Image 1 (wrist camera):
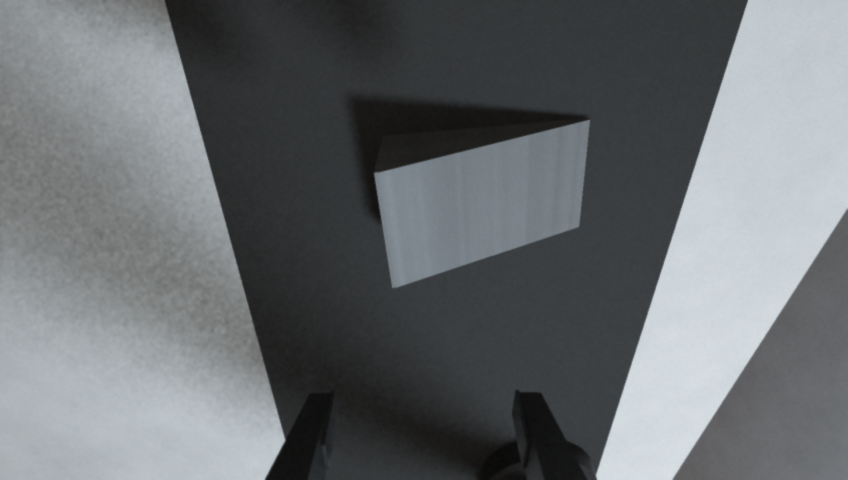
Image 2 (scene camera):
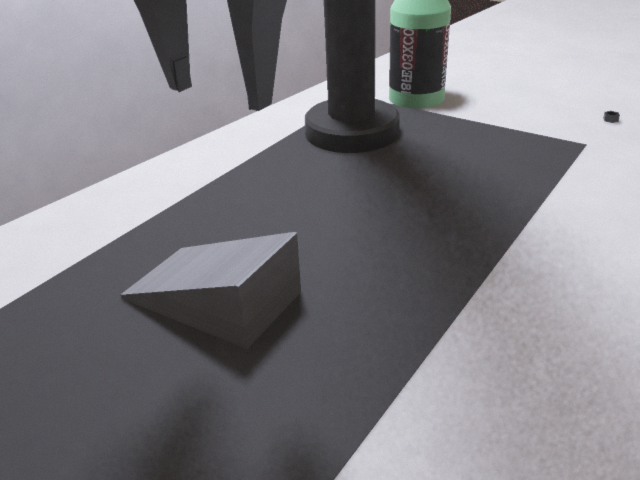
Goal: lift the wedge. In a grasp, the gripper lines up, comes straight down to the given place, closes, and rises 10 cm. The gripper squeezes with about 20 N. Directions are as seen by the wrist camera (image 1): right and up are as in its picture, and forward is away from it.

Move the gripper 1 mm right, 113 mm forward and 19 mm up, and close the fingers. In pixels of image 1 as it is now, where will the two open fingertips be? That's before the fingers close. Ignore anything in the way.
(381, 285) and (471, 285)

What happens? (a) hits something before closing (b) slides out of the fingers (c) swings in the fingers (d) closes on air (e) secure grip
d

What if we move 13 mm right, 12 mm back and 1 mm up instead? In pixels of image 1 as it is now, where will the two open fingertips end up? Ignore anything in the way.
(382, 416) and (577, 416)

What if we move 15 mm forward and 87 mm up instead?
(347, 89) and (503, 88)
